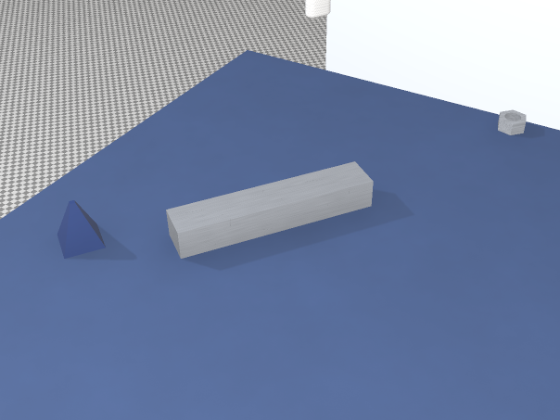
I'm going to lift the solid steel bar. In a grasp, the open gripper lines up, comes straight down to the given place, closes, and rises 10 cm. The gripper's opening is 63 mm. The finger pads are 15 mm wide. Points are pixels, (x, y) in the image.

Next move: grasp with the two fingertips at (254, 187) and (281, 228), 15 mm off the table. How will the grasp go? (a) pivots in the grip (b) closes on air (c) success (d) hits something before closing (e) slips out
c
